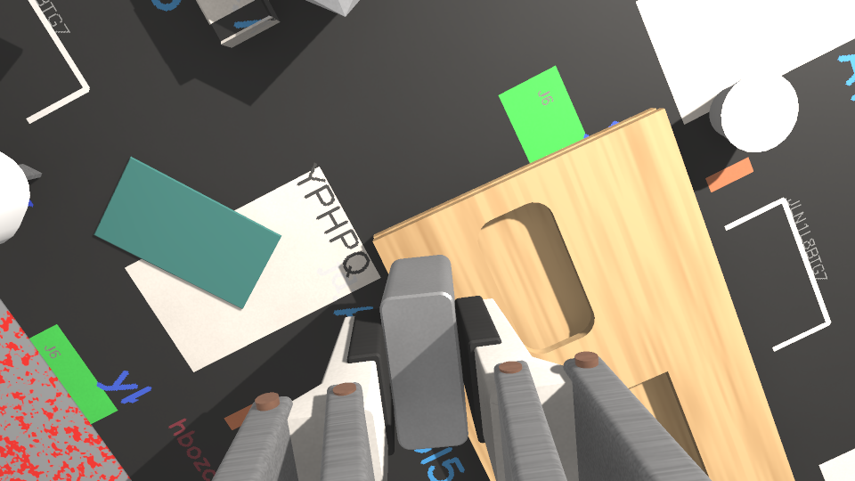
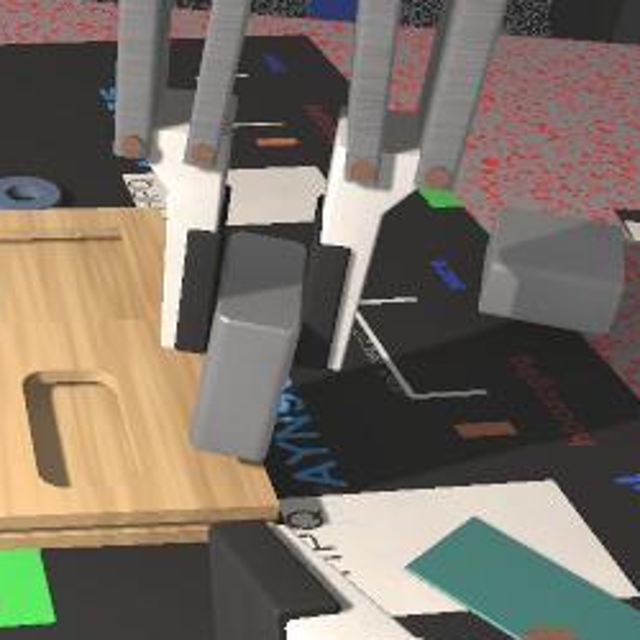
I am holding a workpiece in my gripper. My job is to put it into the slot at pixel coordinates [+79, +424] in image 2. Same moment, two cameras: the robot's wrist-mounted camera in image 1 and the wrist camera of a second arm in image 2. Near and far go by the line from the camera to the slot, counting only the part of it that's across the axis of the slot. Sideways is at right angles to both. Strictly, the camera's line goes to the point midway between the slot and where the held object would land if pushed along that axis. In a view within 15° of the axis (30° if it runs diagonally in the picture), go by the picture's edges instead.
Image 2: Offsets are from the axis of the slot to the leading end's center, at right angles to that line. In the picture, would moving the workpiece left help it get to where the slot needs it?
Yes
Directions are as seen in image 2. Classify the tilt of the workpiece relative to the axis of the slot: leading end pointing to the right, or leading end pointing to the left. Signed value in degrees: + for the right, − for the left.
-4
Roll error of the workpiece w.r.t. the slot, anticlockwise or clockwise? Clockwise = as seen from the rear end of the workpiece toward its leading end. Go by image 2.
Clockwise
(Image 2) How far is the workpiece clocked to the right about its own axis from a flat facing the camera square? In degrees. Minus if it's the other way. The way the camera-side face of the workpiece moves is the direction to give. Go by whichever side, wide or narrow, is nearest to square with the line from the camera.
3
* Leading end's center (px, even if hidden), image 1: (427, 321)
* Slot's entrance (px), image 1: (537, 280)
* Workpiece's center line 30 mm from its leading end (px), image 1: (425, 362)
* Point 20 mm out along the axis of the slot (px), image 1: (552, 299)
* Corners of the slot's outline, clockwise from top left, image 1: (471, 228), (545, 195), (600, 329), (530, 360)
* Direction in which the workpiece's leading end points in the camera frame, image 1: [0.02, -0.23, 0.97]
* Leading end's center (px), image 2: (233, 405)
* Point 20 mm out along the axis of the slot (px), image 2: (83, 360)
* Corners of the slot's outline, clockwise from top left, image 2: (19, 371), (113, 368), (146, 484), (40, 489)
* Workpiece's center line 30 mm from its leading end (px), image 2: (257, 305)
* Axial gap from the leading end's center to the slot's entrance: 9 mm
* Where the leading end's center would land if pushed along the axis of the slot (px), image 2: (228, 432)
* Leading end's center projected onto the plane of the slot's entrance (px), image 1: (426, 312)
